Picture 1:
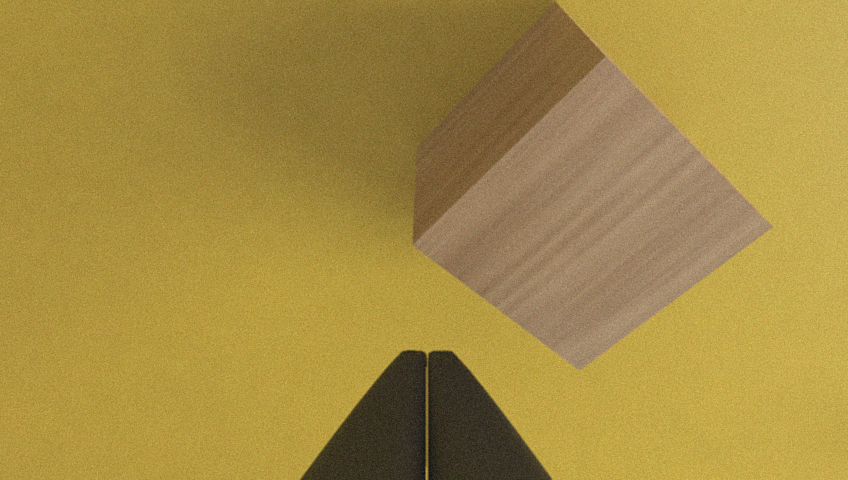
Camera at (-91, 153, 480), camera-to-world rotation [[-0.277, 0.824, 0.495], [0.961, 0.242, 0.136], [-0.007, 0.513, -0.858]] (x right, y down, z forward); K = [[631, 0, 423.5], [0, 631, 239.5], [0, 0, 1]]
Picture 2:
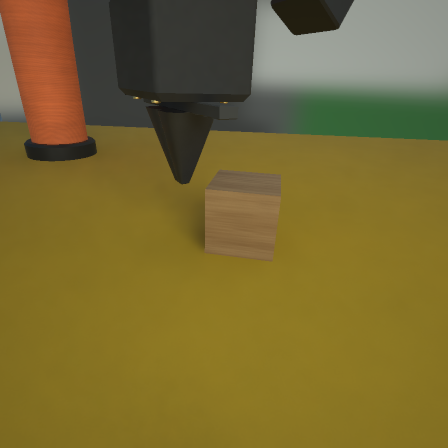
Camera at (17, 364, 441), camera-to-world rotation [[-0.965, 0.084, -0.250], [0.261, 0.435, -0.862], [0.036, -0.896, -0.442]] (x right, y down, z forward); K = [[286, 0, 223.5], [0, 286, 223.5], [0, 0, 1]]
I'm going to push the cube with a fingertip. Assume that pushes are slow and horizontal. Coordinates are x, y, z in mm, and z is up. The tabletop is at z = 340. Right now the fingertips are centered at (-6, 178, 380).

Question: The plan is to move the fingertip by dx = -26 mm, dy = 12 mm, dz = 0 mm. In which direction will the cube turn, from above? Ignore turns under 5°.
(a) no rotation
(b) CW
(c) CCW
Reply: a
